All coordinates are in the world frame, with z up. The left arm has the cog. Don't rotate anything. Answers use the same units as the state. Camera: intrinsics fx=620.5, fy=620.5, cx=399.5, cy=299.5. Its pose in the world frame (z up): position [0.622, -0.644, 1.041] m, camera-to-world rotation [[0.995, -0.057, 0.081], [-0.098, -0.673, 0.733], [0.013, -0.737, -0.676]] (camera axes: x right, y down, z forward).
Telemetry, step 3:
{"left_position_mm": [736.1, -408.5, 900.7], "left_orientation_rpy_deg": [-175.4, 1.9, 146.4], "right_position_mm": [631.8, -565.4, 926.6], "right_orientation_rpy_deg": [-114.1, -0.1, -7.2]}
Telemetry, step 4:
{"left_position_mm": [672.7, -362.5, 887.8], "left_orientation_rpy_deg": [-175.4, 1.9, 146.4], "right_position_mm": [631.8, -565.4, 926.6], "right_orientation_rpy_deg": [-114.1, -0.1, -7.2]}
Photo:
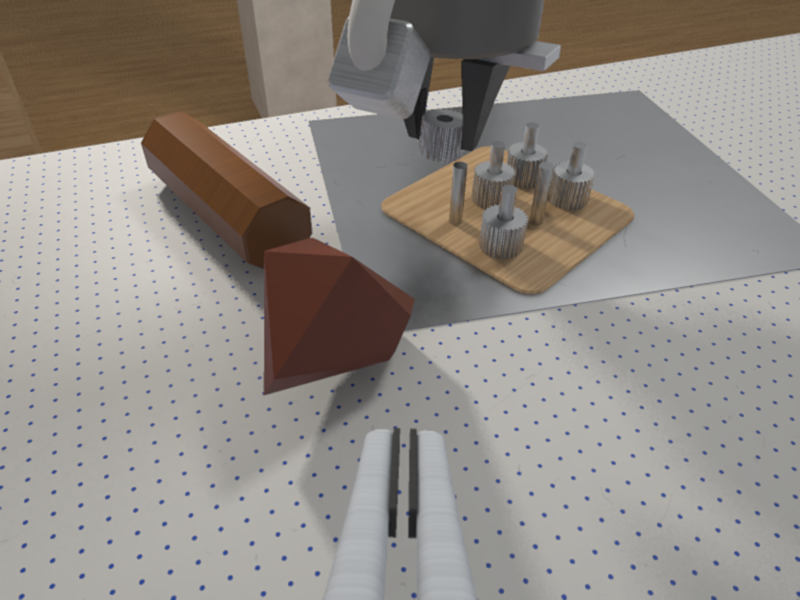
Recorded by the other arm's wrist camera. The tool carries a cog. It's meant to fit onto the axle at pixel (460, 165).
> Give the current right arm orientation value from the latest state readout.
[-114.1, -0.1, -7.2]
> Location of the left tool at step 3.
[736.1, -408.5, 900.7]
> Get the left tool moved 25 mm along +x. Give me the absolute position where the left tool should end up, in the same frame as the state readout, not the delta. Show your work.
Now at [672.7, -362.5, 887.8]
Move by [25.0, 0.0, 0.0]
x: 672.7 + 25.0 = 697.7
y: -362.5 + 0.0 = -362.5
z: 887.8 + 0.0 = 887.8
Answer: [697.7, -362.5, 887.8]
